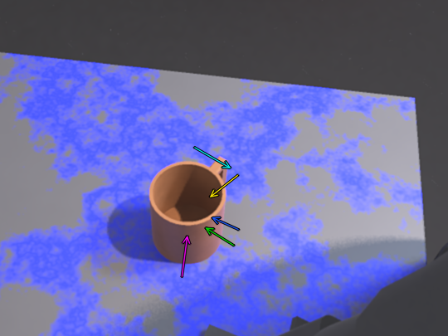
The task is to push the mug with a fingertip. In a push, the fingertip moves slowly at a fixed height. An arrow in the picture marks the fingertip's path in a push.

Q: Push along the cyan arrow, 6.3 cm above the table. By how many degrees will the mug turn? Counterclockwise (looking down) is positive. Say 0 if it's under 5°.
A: -24
